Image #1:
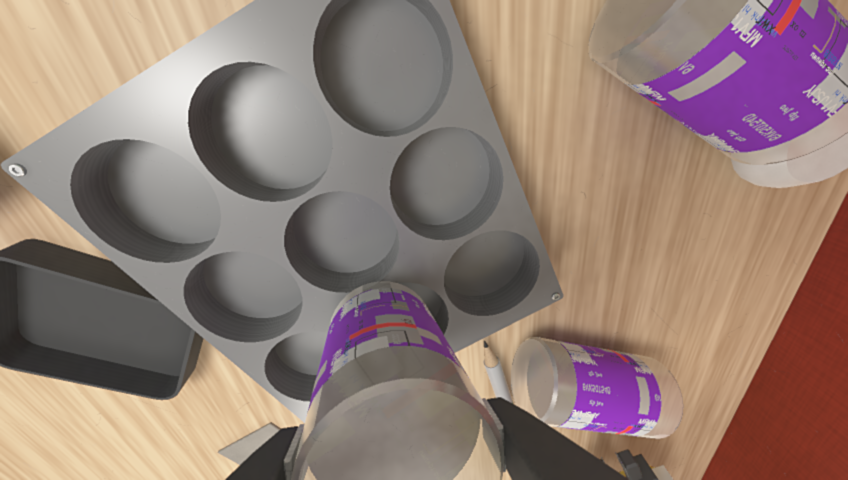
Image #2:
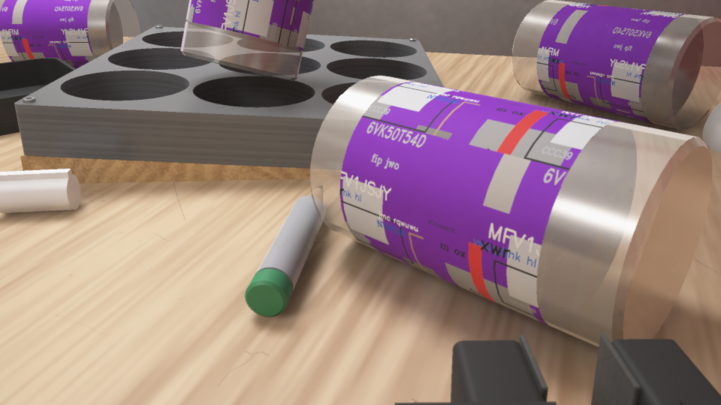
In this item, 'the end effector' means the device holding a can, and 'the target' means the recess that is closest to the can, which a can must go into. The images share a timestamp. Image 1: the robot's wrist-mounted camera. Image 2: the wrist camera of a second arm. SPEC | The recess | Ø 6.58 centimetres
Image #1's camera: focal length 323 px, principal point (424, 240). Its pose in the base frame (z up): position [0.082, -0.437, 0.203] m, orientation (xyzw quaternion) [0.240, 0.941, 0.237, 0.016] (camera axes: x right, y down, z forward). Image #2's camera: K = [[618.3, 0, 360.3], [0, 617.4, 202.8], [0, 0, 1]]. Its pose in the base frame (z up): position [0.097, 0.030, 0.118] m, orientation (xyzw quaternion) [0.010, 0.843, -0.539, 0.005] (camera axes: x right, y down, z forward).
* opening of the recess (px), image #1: (401, 323)
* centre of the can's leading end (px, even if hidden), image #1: (381, 329)
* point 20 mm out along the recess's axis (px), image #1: (404, 344)
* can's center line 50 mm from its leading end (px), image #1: (387, 369)
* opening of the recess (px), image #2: (254, 90)
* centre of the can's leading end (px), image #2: (239, 68)
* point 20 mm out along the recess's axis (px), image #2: (254, 53)
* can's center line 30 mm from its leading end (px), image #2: (250, 13)
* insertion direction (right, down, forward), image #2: [-0.05, 0.91, 0.42]
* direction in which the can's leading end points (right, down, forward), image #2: [-0.23, 0.96, 0.17]
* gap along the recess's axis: 9 mm
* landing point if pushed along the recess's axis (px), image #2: (239, 85)
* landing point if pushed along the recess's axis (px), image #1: (381, 320)
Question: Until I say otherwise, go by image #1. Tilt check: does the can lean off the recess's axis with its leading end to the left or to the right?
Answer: left
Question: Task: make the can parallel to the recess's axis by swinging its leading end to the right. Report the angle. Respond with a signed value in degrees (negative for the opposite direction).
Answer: 3.2
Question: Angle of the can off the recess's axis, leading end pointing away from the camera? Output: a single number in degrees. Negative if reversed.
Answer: 17.4
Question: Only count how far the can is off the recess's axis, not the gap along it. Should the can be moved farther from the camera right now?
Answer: Yes
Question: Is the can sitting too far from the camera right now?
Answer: No
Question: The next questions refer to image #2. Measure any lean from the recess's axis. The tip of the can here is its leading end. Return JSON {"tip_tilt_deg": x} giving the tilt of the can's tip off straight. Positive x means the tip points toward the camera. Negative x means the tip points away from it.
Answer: {"tip_tilt_deg": 12.5}
